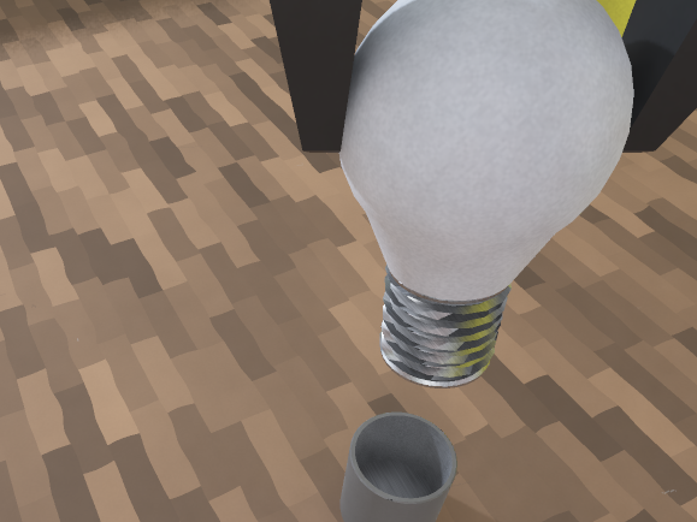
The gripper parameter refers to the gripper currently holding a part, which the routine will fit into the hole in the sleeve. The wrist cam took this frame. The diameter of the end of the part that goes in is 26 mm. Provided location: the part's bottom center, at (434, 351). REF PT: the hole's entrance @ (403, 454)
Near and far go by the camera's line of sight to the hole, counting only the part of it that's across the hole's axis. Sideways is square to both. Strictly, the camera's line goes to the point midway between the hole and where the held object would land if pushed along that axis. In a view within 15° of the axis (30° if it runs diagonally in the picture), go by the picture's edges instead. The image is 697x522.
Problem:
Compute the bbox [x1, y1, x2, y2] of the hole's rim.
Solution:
[355, 415, 452, 498]
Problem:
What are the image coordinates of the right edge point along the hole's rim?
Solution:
(451, 470)
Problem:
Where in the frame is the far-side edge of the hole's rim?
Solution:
(414, 418)
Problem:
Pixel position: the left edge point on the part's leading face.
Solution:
(384, 340)
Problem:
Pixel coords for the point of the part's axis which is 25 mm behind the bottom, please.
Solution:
(449, 264)
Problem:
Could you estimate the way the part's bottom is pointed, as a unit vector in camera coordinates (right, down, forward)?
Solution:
[0.06, 0.72, 0.69]
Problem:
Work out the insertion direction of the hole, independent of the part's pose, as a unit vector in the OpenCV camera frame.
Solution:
[0.01, 0.64, 0.76]
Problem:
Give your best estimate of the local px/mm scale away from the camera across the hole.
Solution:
2.9
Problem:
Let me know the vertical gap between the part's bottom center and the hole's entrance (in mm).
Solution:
45.8 mm
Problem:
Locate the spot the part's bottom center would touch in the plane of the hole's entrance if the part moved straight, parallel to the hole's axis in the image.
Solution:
(402, 454)
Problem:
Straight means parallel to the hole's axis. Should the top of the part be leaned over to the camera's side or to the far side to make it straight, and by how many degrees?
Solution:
To the camera's side, 5 degrees.
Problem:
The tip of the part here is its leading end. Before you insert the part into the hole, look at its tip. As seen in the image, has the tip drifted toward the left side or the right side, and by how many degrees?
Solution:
The right side, 5 degrees
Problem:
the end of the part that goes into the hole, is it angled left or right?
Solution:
right
